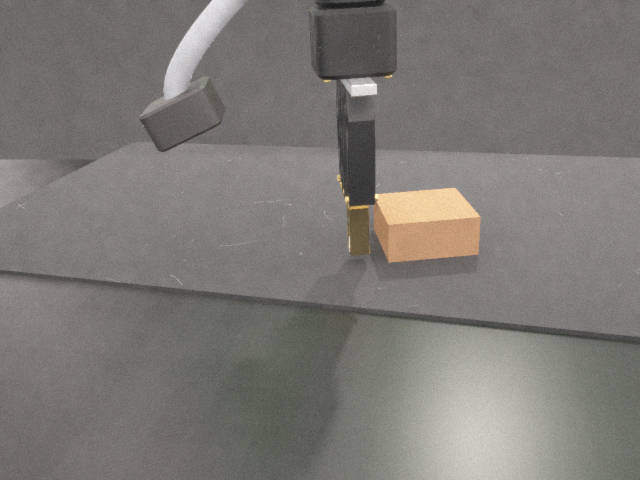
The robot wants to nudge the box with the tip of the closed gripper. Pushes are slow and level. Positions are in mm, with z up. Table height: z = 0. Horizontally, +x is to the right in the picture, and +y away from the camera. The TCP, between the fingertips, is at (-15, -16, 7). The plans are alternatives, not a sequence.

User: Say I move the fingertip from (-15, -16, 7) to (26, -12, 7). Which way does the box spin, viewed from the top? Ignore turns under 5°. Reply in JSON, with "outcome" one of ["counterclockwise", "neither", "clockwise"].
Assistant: {"outcome": "counterclockwise"}

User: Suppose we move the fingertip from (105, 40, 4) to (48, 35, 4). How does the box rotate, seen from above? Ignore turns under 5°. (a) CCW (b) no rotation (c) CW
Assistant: a

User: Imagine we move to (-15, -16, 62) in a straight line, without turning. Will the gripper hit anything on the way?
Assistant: No

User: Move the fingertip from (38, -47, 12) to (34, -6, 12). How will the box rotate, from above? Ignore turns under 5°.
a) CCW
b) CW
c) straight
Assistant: c

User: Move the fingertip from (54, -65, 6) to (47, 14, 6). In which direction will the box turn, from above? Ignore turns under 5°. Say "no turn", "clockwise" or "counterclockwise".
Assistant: counterclockwise

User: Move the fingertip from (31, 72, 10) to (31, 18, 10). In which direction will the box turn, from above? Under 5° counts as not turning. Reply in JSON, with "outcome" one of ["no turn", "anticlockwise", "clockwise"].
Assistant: {"outcome": "no turn"}

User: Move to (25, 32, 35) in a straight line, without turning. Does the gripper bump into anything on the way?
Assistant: Yes.

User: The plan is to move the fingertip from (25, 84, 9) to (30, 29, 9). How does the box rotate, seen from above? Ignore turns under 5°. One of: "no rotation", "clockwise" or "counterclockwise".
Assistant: no rotation

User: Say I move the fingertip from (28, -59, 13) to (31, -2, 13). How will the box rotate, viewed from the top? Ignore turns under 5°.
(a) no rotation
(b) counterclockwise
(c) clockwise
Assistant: a

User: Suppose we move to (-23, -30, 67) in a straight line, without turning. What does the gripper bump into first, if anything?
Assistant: Nothing

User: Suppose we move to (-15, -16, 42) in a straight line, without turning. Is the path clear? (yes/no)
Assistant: yes

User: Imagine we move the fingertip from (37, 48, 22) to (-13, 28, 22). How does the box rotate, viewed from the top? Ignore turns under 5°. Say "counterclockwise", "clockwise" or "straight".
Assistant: counterclockwise

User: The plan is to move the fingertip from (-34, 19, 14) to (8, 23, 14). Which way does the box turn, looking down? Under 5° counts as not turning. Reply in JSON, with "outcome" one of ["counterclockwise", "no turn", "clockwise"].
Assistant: {"outcome": "clockwise"}

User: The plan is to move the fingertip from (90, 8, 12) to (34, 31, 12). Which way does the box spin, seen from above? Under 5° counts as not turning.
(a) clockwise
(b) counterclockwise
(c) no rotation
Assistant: b
